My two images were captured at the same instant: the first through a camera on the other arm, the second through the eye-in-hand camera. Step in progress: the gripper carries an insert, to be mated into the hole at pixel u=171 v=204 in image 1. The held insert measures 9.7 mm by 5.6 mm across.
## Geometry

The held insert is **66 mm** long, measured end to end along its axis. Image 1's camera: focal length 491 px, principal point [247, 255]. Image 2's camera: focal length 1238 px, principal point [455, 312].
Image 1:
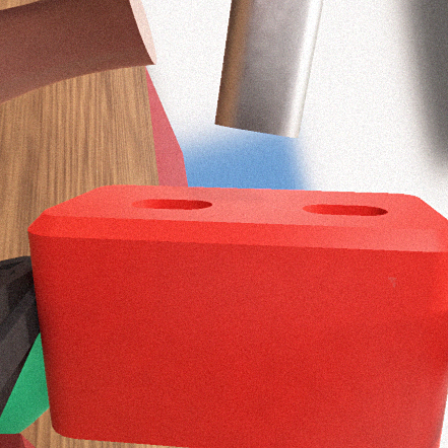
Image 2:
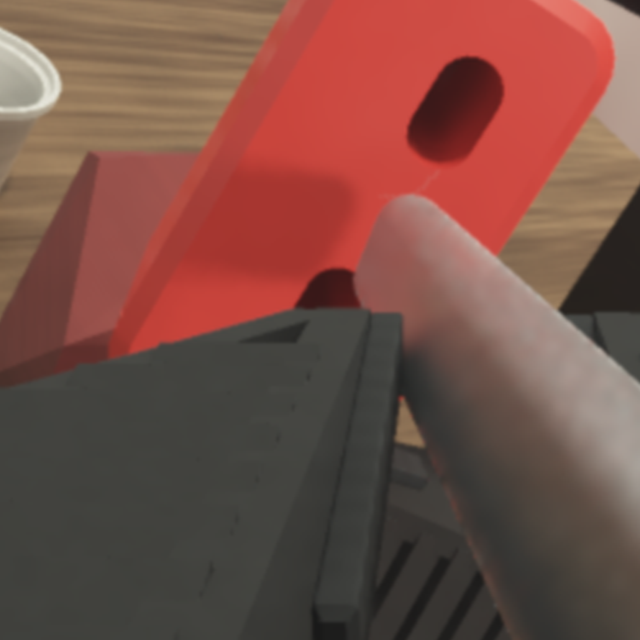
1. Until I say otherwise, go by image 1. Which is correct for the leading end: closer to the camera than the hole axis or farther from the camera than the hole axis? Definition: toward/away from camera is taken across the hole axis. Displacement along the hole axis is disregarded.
Closer
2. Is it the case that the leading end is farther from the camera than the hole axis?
No
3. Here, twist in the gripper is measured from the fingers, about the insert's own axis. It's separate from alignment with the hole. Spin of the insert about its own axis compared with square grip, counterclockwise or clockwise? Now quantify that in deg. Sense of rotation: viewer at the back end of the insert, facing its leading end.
Clockwise, 22.4°
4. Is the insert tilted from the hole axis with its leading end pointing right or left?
Left
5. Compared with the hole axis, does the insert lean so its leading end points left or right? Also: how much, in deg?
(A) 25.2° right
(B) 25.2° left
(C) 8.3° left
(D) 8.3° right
C
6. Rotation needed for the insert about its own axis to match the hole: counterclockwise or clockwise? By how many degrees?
Clockwise, 8.5°
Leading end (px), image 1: [256, 130]
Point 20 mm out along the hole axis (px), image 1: [166, 25]
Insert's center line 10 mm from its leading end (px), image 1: [271, 36]
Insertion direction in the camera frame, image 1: [-0.01, 0.95, 0.30]
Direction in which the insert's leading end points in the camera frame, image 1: [-0.16, 0.95, 0.28]
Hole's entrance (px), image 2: [325, 319]
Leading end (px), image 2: [399, 255]
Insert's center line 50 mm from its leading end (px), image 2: [562, 481]
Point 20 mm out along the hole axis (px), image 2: [329, 419]
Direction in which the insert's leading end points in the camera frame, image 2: [-0.17, -0.22, 0.96]
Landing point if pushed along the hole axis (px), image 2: [392, 223]
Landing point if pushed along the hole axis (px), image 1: [255, 207]
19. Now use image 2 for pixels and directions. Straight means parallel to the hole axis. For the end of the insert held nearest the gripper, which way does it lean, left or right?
right
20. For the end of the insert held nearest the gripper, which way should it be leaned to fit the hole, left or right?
left
